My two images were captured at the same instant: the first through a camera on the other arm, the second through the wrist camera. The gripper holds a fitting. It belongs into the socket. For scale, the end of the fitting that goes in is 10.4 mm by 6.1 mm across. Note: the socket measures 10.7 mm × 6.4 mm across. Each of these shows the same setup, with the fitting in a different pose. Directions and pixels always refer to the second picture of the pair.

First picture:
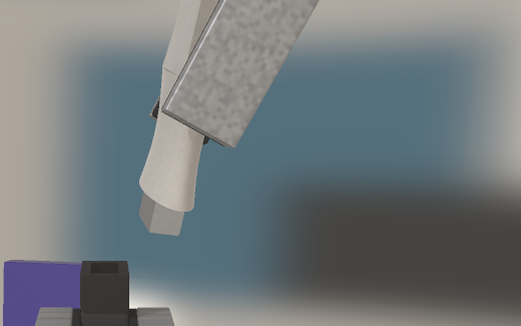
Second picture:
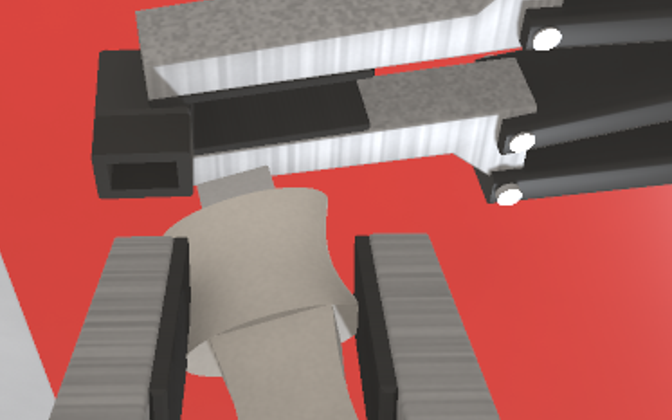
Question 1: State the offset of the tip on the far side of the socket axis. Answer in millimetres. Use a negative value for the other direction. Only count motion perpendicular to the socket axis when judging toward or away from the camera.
-11.7

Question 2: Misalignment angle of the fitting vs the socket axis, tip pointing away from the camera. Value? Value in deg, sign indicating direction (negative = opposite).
11

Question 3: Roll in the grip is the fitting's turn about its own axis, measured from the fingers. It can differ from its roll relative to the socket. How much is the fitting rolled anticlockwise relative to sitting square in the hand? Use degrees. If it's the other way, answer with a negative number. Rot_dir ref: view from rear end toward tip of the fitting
11

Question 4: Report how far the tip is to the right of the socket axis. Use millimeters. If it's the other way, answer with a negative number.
13.8
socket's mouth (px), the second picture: [143, 176]
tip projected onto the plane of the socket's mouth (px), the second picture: [234, 126]

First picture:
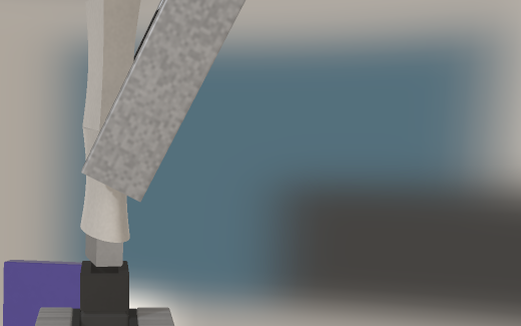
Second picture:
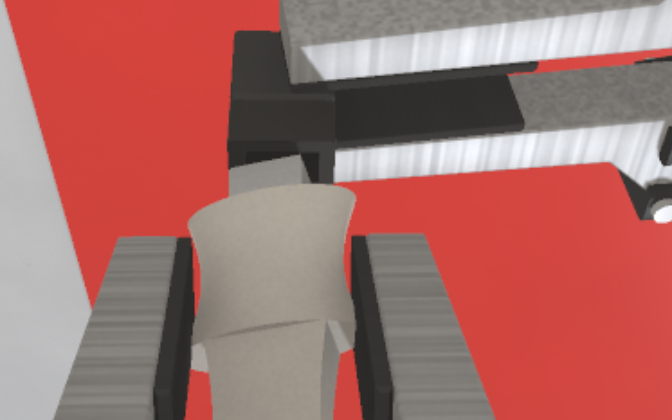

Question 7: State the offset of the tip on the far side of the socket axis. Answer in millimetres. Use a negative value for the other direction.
0.4

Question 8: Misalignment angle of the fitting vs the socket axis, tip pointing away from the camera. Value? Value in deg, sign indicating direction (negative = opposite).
2

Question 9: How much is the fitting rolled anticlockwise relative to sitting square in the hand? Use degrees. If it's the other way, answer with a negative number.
15

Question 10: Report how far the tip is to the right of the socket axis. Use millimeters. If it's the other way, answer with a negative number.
-1.5
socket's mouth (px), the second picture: [281, 166]
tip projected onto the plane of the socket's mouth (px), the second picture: [270, 168]

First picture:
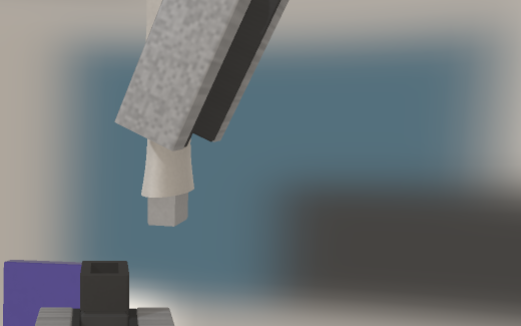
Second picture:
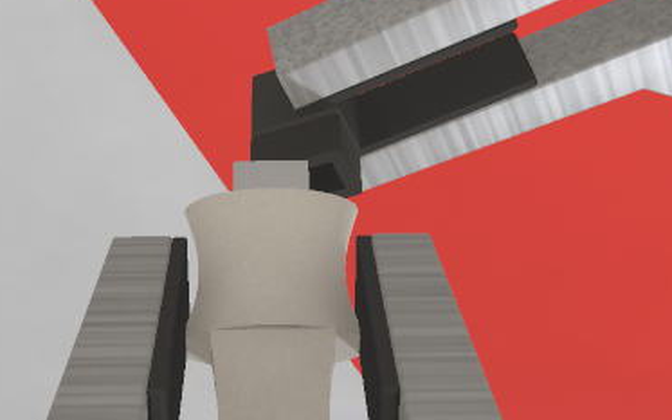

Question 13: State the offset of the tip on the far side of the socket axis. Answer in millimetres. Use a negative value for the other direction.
-13.2

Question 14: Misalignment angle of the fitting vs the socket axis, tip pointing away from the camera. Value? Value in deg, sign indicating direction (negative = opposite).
0

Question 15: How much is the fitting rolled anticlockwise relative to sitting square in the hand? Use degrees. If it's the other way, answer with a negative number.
0

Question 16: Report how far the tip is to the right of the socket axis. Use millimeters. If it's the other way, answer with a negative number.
-5.3
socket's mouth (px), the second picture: [306, 184]
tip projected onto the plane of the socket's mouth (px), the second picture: [271, 123]

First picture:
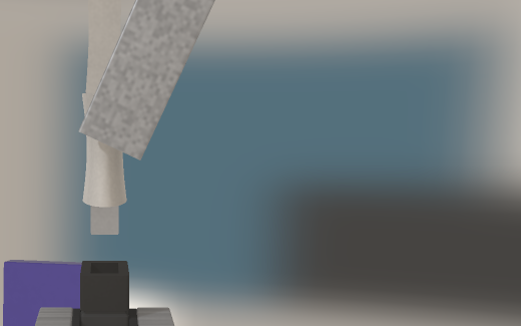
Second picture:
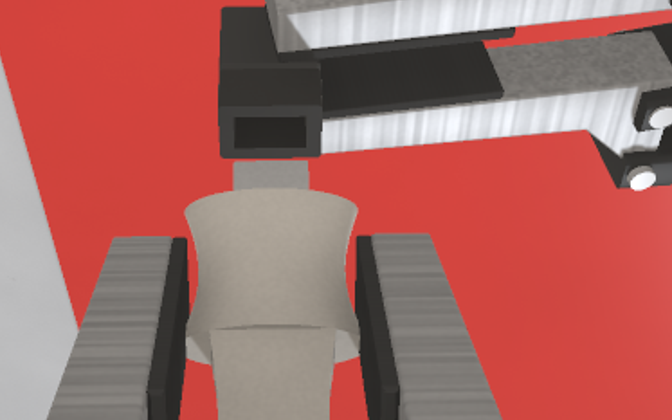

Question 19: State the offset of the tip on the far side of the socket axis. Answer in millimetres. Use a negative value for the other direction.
0.0

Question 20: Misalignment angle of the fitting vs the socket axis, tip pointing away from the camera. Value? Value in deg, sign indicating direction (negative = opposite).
0

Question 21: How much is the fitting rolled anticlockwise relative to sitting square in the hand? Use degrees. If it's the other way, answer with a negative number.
0

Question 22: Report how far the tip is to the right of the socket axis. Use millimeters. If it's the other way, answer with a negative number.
0.0
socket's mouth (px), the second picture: [270, 132]
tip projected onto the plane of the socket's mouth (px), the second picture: [270, 132]

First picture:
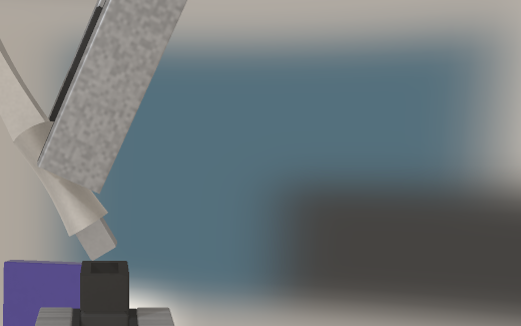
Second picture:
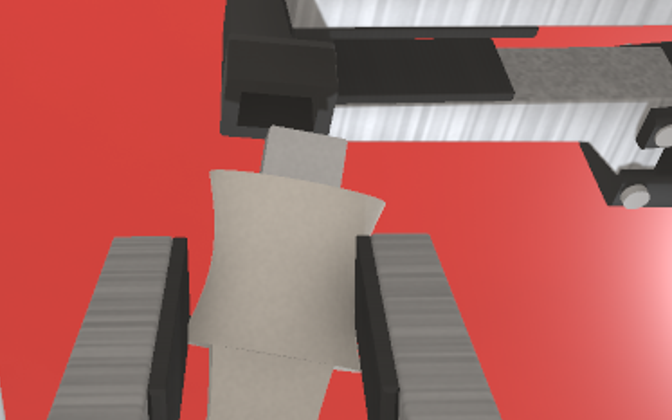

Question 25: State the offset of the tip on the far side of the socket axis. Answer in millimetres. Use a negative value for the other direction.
0.5

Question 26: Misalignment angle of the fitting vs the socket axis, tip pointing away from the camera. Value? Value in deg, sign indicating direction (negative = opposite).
-30

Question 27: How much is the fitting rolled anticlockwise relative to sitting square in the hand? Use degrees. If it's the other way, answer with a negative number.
-6

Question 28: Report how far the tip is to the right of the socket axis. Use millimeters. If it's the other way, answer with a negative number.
3.7
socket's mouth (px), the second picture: [278, 112]
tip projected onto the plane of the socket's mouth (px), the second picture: [305, 113]

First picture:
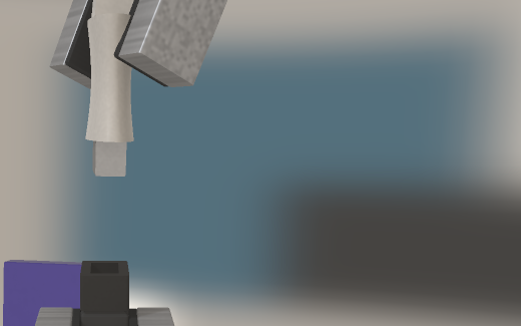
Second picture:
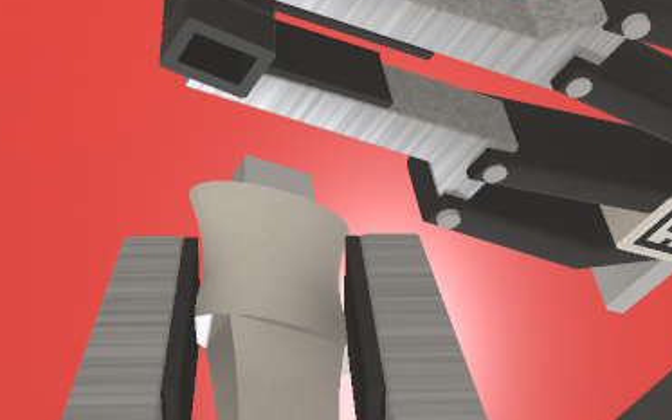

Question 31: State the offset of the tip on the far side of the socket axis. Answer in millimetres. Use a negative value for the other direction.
3.2

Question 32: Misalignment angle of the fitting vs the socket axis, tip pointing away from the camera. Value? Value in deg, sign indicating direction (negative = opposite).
1

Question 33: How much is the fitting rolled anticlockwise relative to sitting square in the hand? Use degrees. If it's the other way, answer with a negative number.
-25

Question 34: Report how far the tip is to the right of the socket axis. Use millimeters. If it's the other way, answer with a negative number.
7.8
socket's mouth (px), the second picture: [217, 59]
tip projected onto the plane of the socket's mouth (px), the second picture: [267, 75]
